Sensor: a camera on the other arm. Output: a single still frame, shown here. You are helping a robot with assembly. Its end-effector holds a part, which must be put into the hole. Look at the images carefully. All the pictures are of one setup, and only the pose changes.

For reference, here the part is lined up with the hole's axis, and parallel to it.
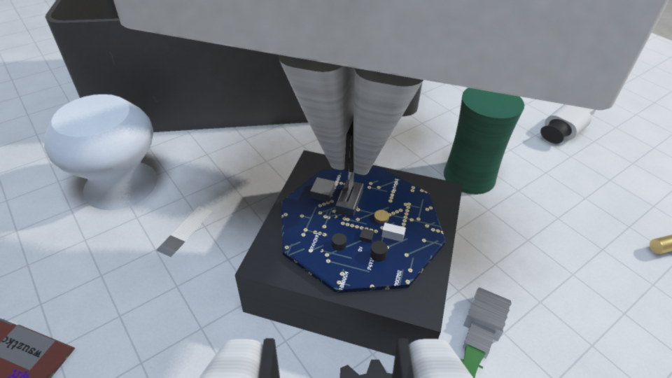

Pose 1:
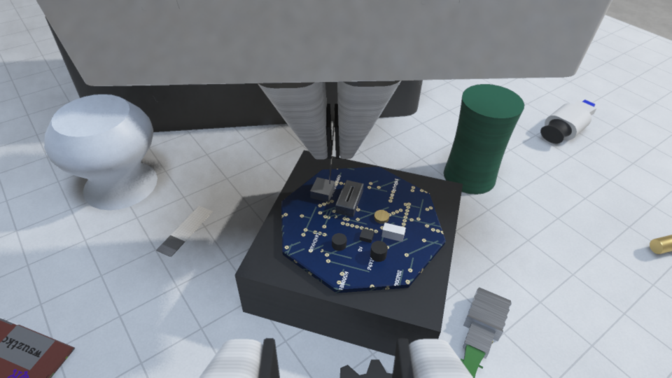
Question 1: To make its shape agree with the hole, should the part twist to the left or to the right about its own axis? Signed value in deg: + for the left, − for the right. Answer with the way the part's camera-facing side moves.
+17
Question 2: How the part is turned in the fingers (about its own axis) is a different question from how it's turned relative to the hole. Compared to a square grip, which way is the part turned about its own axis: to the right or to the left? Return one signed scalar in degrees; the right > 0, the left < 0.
+1
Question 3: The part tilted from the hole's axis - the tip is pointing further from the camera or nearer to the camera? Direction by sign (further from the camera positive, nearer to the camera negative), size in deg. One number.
-7
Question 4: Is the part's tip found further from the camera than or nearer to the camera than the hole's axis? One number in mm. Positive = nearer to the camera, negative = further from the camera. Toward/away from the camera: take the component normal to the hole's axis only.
-7.6
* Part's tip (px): [329, 178]
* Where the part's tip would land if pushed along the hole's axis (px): [329, 180]
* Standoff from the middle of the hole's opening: 1.2 mm
